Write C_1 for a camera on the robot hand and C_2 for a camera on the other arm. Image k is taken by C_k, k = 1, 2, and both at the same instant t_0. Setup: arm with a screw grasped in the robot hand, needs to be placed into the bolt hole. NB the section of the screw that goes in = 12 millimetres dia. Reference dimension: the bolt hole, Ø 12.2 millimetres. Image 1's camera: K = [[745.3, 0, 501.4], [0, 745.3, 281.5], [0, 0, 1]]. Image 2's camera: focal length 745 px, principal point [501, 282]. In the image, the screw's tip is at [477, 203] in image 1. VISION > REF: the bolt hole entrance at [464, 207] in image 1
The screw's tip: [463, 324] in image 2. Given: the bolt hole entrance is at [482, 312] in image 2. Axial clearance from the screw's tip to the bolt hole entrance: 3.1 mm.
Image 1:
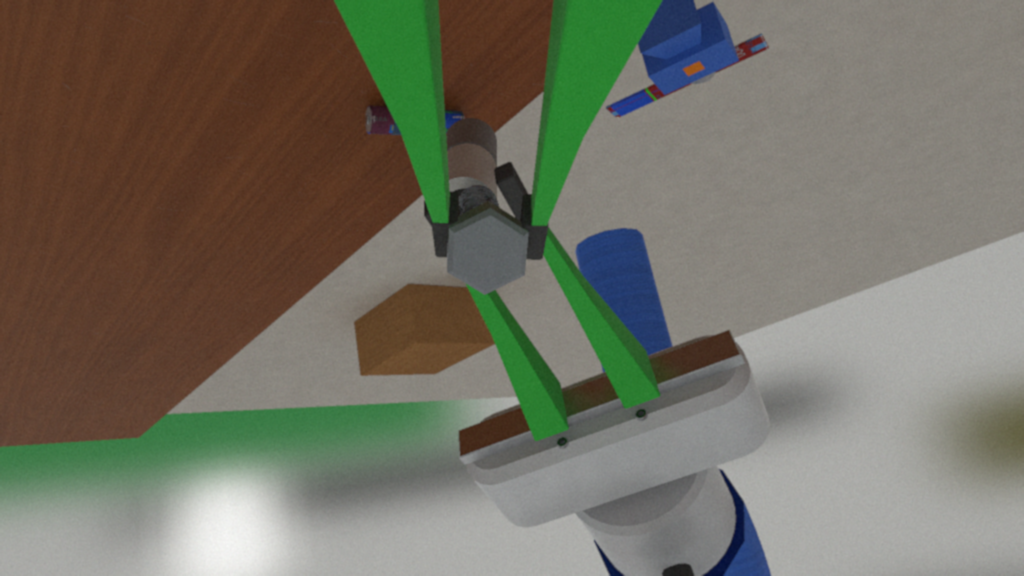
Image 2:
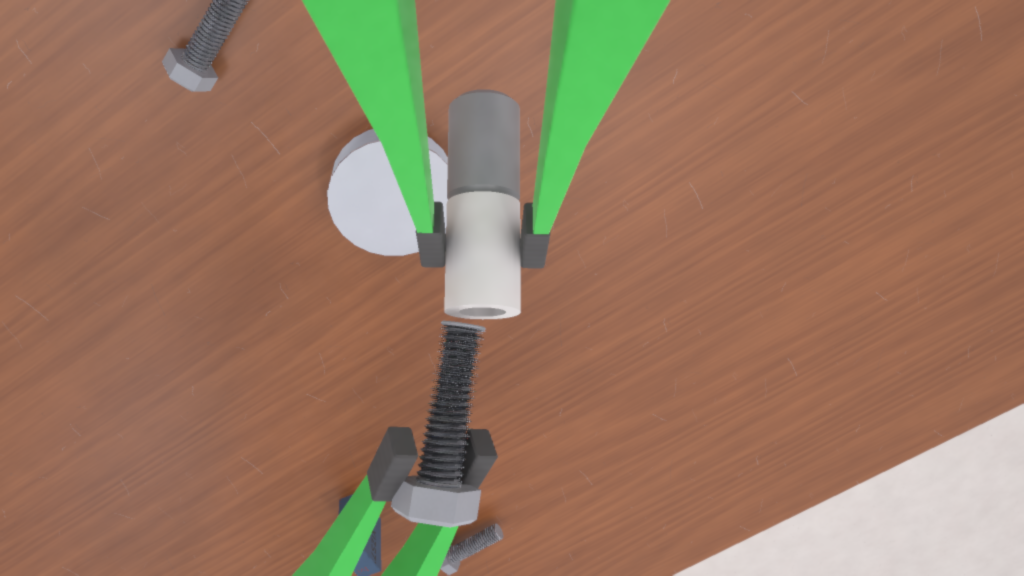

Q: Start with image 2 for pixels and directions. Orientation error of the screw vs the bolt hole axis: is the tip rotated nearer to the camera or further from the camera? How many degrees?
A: nearer, 7 degrees
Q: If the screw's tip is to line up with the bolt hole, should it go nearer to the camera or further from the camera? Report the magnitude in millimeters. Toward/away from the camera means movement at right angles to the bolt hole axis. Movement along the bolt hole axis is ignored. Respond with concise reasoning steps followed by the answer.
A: Image 2: tip at [463, 324], bolt hole at [482, 312]
Image 1: tip at [477, 203], bolt hole at [464, 207]
Let g be the gap along the axis, d the offset away from image 2's camera, and s the offset to the right in image 2
s ≈ -4.8 mm
In image 2 it looks 3.1 mm out along the axis: 0.98 g + 0.2 d = 3.1
In image 1 it looks -1.4 mm out along the axis: 0.41 g - 0.78 d + 0.48 s = -1.4
Solving: g = 3.1 mm, d = 0.5 mm
Answer: nearer, 0.5 mm
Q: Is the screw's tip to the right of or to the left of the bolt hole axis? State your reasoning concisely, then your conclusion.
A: Tip at [463, 324], bolt hole at [482, 312]
Gap along the axis ≈ 3.1 mm
Pushed straight in, it lands at [463, 312]
Its miss has a component of 18.7 px to the left
Scale that way ≈ 3.89 px/mm
Offset = 18.7 / 3.89 = 4.8 mm
Answer: left
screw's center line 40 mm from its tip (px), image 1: [485, 243]
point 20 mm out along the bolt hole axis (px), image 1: [461, 236]
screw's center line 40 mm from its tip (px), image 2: [438, 482]
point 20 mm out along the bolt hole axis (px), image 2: [481, 390]
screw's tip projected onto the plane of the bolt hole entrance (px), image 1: [478, 199]
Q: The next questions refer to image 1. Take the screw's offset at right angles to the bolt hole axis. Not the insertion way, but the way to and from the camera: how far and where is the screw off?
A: 2.9 mm too close to the camera
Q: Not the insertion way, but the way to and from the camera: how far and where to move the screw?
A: 2.9 mm farther from the camera
